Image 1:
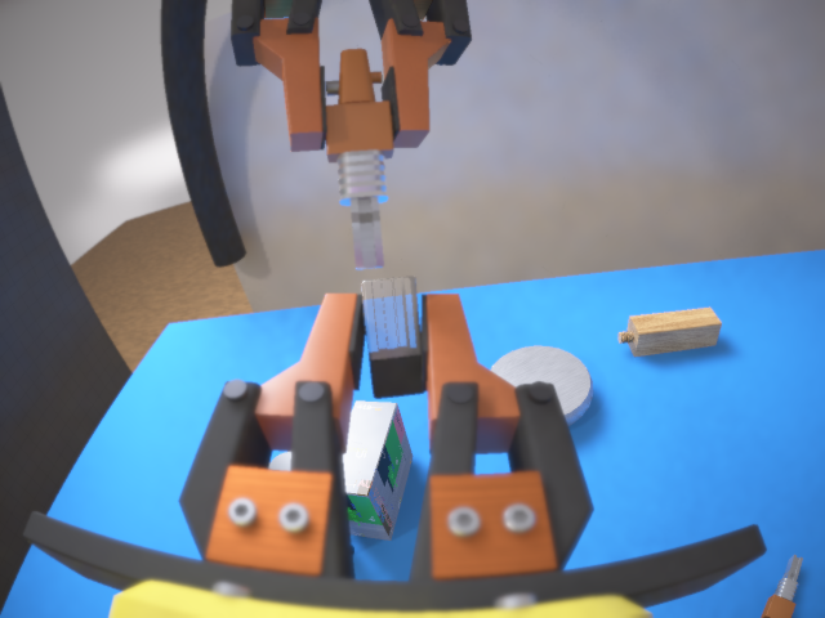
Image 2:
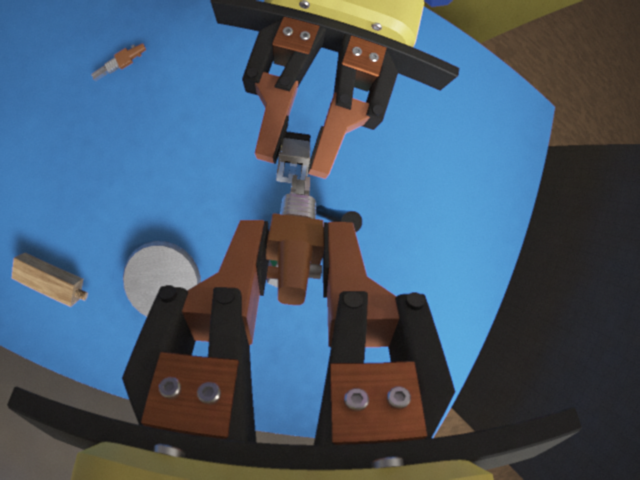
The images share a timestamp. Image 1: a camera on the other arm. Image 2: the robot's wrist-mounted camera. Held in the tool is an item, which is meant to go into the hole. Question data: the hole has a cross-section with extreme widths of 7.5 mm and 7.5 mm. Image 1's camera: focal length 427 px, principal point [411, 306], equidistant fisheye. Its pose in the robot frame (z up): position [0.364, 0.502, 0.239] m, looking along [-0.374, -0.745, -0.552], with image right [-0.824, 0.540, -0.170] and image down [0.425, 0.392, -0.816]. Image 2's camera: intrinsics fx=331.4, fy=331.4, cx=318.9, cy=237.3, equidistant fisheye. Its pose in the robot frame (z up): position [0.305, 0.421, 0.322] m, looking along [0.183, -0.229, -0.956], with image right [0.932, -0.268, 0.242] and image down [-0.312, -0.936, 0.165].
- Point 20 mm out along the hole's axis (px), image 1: [379, 198]
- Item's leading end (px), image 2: [300, 183]
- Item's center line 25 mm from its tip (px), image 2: [297, 218]

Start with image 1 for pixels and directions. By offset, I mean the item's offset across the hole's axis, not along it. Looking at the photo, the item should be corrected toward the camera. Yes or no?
Yes

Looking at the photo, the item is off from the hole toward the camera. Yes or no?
No
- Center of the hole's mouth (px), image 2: [292, 170]
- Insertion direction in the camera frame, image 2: [-0.01, -0.62, 0.78]
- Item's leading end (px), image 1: [369, 268]

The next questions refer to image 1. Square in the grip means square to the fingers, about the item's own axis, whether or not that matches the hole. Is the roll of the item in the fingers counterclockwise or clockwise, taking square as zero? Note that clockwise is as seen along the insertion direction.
Clockwise
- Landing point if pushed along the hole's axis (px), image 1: [370, 280]
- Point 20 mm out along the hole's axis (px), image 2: [289, 195]
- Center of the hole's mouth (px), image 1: [386, 278]
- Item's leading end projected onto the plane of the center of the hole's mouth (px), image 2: [300, 179]
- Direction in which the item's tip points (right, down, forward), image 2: [-0.01, -0.62, 0.78]

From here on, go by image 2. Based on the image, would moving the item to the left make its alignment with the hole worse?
No

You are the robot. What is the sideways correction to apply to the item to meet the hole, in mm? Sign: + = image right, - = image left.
-3.7 mm
